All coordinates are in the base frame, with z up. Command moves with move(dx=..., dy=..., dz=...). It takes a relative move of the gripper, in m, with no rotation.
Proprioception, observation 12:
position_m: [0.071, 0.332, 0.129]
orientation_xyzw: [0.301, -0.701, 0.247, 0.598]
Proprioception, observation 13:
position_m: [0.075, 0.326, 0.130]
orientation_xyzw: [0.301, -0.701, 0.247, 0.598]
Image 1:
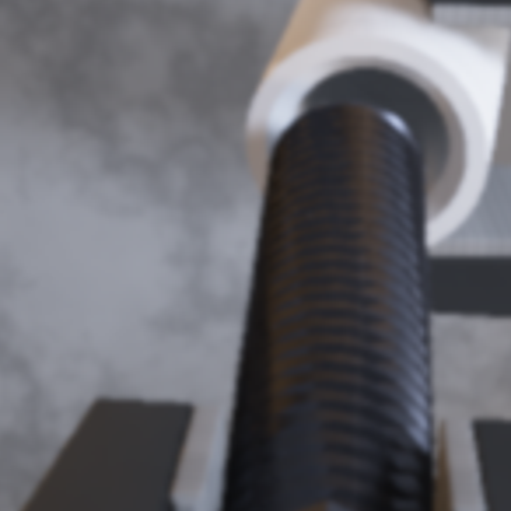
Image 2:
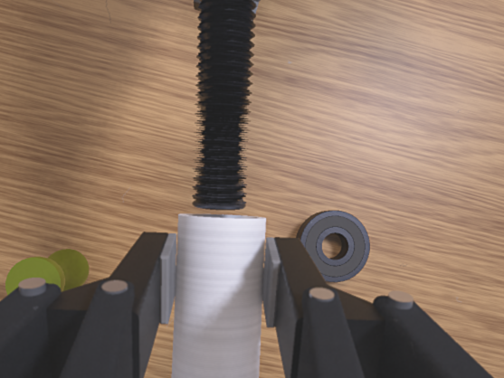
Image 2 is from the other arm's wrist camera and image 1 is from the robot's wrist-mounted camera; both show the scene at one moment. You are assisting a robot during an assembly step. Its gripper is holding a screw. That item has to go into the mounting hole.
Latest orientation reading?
[0.301, -0.701, 0.247, 0.598]

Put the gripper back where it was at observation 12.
move(dx=-0.004, dy=0.006, dz=-0.001)

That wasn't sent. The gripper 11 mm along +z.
move(dx=0.000, dy=0.000, dz=0.011)
